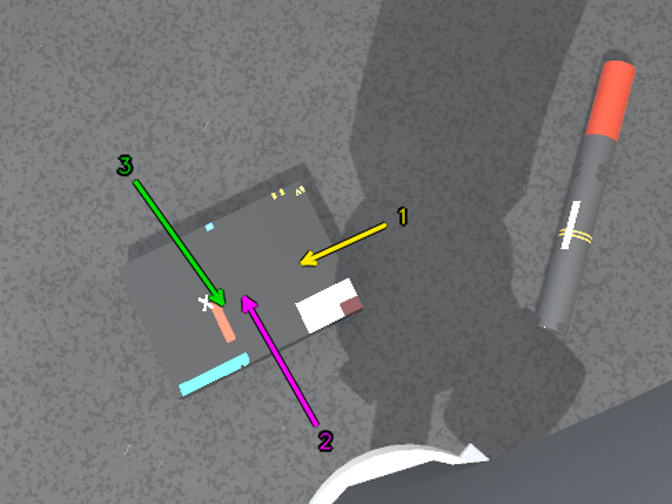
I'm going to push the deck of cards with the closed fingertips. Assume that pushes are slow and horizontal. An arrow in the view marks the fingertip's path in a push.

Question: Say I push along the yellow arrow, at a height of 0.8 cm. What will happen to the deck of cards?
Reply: It slides along with almost no turn.
